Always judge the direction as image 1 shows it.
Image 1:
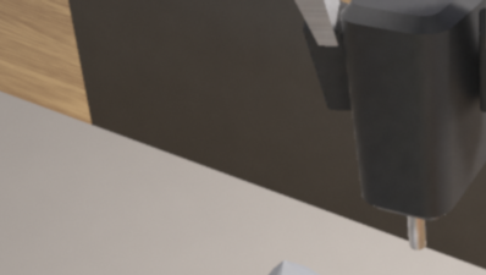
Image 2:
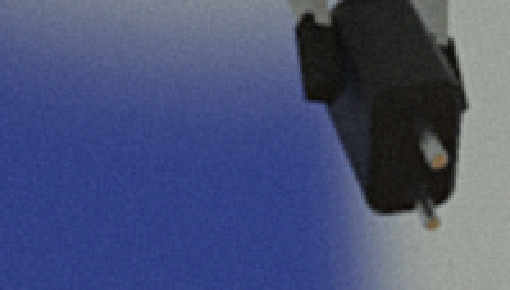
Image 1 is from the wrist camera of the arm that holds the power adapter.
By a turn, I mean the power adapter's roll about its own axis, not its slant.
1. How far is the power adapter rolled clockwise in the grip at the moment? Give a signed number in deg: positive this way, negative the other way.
+18.9

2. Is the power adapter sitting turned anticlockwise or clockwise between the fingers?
clockwise
